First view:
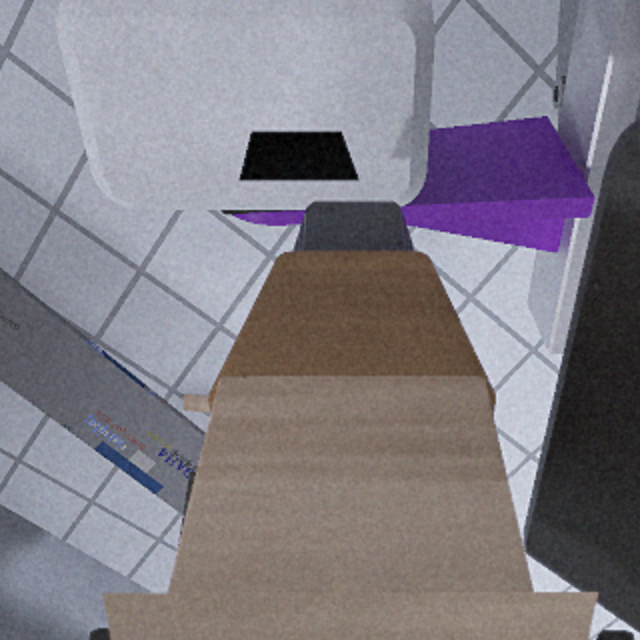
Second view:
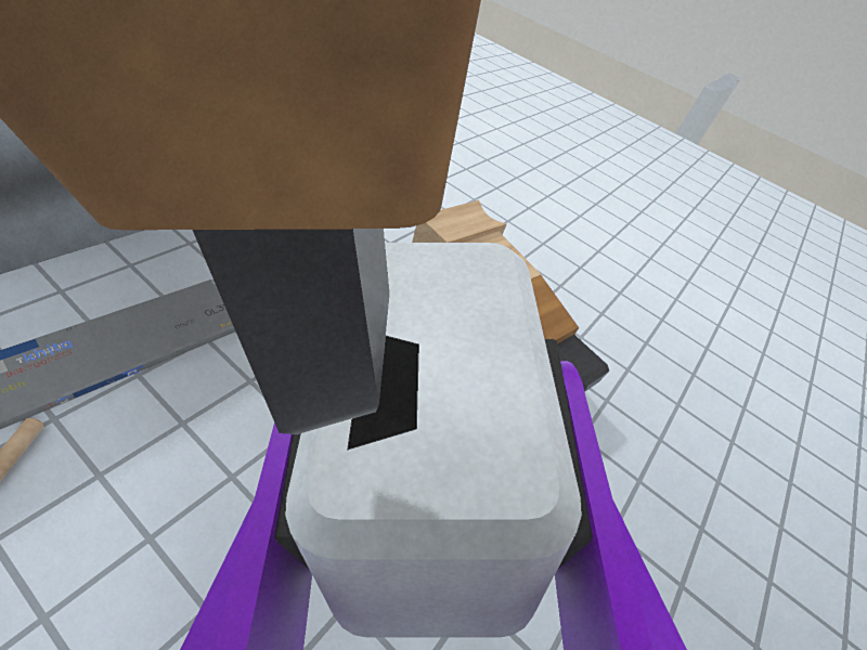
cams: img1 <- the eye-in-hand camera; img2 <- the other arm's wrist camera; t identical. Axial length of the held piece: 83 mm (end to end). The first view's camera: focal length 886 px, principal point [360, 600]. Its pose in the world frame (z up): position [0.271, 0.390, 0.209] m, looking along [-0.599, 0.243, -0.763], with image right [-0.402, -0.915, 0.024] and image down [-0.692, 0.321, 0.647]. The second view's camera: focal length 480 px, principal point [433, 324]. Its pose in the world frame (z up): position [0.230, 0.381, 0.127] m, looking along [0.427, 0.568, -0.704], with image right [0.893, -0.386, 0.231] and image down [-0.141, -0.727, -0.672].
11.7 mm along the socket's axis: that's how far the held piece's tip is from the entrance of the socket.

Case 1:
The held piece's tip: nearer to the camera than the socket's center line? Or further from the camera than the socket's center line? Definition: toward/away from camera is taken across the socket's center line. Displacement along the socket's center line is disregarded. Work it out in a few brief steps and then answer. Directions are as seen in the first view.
The first view: tip at [354, 220], socket at [298, 156]
The second view: tip at [347, 361], socket at [387, 383]
Let g be the gap along the axis, d the offset away from the first view's camera, and s the offset to the right in the first view
s ≈ 7.3 mm
In the first view it looks 6.0 mm out along the axis: 0.46 g + 0.89 d - 0.06 s = 6.0
In the second view it looks 2.0 mm out along the axis: 0.63 g + 0.18 d - 0.76 s = 2.0
Solving: g = 11.6 mm, d = 1.2 mm
Final answer: further
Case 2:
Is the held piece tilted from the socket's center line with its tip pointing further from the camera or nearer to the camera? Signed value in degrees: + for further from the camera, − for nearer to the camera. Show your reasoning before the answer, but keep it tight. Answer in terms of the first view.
If it were straight, the held piece would be seen about 30° from end-on
It's seen about 31° from end-on
Its rear end leans 31 - 30 = 1° further from the camera, so its tip points nearer to the camera
Final answer: -1
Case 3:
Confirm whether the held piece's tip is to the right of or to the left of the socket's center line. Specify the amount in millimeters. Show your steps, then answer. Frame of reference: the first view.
Tip at [354, 220], socket at [298, 156]
Gap along the axis ≈ 11.7 mm
Pushed straight in, it lands at [354, 170]
Its miss has a component of 57.4 px to the right
Scale that way ≈ 7.86 px/mm
Offset = 57.4 / 7.86 = 7.3 mm
Final answer: 7.3 mm right
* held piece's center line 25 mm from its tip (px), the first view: [353, 354]
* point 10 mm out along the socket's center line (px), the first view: [294, 198]
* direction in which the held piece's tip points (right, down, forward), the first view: [0.00, -0.81, 0.59]
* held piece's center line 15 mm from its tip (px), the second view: [310, 179]
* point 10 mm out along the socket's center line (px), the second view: [379, 313]
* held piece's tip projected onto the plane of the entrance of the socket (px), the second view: [363, 444]
